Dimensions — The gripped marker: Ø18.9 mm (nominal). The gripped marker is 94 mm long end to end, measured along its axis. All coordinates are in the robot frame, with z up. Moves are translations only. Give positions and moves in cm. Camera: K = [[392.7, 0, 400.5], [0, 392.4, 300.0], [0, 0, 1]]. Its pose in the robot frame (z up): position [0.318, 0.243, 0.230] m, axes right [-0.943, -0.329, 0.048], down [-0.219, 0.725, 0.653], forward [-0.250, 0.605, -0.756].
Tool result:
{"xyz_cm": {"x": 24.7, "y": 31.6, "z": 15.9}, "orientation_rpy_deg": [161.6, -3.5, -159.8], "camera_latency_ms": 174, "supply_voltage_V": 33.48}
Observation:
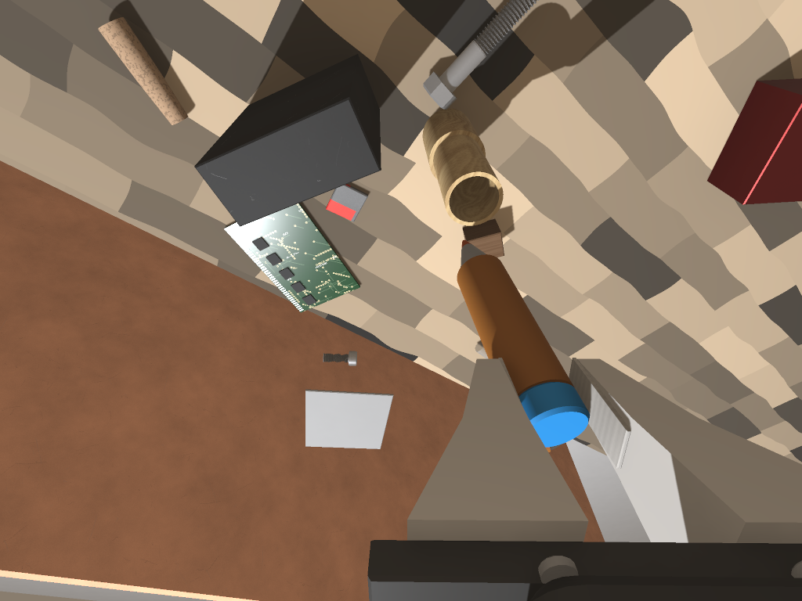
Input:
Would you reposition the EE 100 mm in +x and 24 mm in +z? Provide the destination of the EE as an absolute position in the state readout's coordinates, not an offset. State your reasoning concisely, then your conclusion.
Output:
Now at {"x": 24.7, "y": 31.6, "z": 15.9}
Move by {"x": 10.0, "y": 0.0, "z": 2.4}
x: 24.7 + 10.0 = 34.7
y: 31.6 + 0.0 = 31.6
z: 15.9 + 2.4 = 18.3
=> {"x": 34.7, "y": 31.6, "z": 18.3}
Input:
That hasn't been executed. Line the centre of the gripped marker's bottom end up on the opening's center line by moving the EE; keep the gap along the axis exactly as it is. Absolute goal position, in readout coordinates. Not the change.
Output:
{"x": 25.1, "y": 29.7, "z": 15.9}
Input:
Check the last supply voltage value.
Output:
33.48 V
